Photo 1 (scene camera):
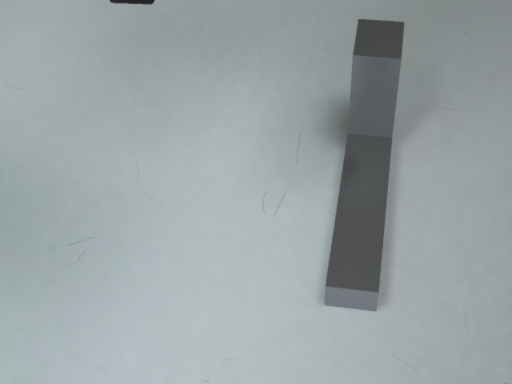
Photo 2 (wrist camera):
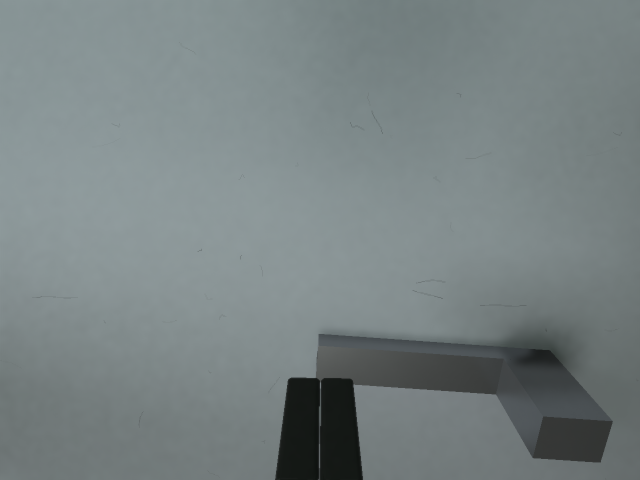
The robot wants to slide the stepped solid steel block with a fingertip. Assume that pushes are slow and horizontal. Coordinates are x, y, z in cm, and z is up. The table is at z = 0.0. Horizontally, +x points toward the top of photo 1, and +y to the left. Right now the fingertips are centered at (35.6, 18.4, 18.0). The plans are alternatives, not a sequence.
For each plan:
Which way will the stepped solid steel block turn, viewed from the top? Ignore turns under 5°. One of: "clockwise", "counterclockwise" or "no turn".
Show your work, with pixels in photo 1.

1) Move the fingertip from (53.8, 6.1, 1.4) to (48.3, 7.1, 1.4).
Center of mass: (369, 138)
Path: (379, 63) to (373, 116)
Looking along the push, its line passes 0.1 cm left of the center of mass.
That leaves almost no lever to turn it.
Answer: no turn

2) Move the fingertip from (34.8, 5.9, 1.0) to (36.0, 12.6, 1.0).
Center of mass: (369, 138)
Path: (423, 288) to (290, 273)
Looking along the push, its line passes 9.6 cm left of the center of mass.
Pushing on the left turns it clockwise.
Answer: clockwise
